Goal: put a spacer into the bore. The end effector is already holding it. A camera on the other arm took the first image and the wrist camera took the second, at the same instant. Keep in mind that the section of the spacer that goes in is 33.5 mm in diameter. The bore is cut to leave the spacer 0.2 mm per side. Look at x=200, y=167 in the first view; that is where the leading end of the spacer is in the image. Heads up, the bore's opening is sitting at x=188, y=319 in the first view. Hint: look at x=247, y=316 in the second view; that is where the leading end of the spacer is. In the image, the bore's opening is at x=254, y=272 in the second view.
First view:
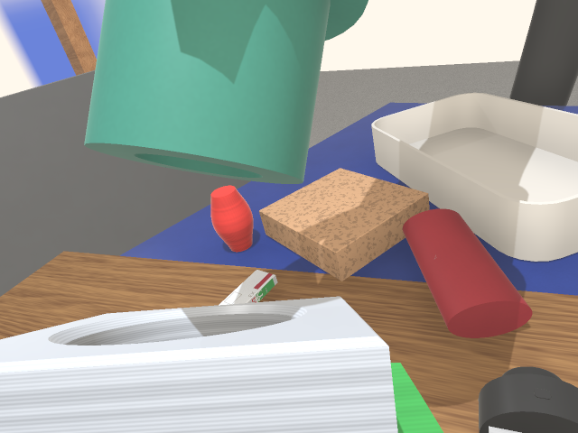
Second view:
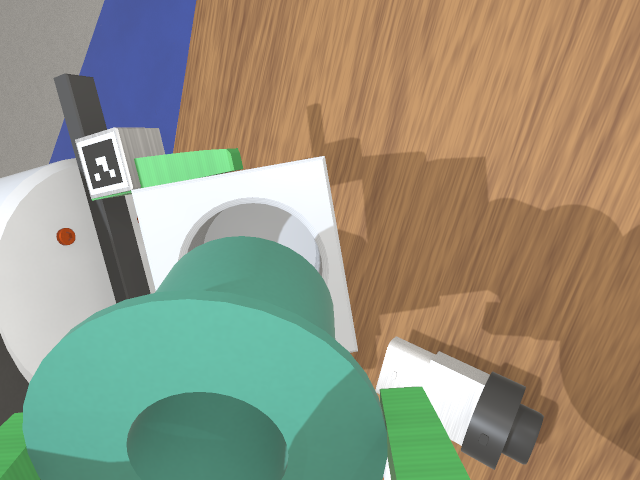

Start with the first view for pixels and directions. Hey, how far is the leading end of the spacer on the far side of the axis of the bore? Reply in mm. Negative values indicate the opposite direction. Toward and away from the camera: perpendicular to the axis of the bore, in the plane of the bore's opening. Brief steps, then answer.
The first view: leading end at x=200, y=167, bore at x=188, y=319
The second view: leading end at x=247, y=316, bore at x=254, y=272
Let g be the gap along the axis, d the offset away from the first view's camera, and s the offset to the right in the first view
s ≈ 2.9 mm
In the first view it looks 23.6 mm out along the axis: 0.99 g + 0.11 d = 23.6
In the second view it looks 1.3 mm across the axis (right is positive): 0.71 d + 0.7 s = 1.3
Solving: g = 24.0 mm, d = -1.0 mm
=> -1.0
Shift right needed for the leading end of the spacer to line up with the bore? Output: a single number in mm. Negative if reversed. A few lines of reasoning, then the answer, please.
Leading end at x=200, y=167, bore at x=188, y=319
Gap along the axis ≈ 23.9 mm
Pushed straight in, it lands at x=207, y=318
Its miss has a component of 19.6 px right
Scale that way ≈ 6.7 px/mm
Offset = 19.6 / 6.7 = 2.9 mm
=> -2.9
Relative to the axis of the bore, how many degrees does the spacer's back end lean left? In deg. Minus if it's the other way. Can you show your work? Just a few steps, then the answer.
Leading end at x=200, y=167
20 mm back along its center line: x=218, y=44
If it were straight, that would be at x=194, y=50
The difference has a component of 23.3 px right
At about 6.23 px/mm, that's 23.3 / 6.23 = 3.7 mm
Its back end leans asin(3.7 / 20) = 11° that way, so its leading end points left
=> -11
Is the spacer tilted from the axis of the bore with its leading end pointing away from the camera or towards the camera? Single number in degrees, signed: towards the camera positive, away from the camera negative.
-10
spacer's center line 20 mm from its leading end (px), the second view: x=226, y=389
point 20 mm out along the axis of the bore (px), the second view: x=247, y=295
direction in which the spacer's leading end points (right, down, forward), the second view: [0.00, -0.39, 0.92]
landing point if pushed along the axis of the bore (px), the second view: x=255, y=284
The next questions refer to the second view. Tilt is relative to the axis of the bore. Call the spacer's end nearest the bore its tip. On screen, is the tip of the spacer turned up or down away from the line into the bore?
up
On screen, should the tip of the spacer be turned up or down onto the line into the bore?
down
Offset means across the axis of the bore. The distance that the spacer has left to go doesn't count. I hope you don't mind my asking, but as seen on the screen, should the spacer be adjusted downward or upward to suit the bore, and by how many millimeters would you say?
Upward, 3.1 mm
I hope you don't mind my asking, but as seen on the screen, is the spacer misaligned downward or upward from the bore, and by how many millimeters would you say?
Downward, 3.1 mm
